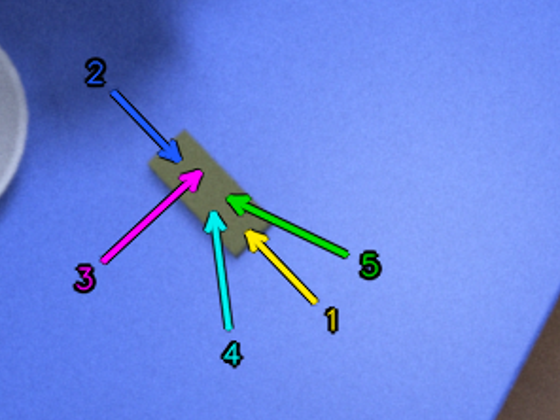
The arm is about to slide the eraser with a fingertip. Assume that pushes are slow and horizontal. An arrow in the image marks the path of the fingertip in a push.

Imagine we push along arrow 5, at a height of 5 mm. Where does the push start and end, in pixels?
From [345, 254] to [230, 199]

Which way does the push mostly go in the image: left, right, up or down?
left

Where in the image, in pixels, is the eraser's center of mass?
[210, 193]

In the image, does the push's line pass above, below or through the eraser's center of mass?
Through it

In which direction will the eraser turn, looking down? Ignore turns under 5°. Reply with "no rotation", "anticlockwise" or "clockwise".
no rotation
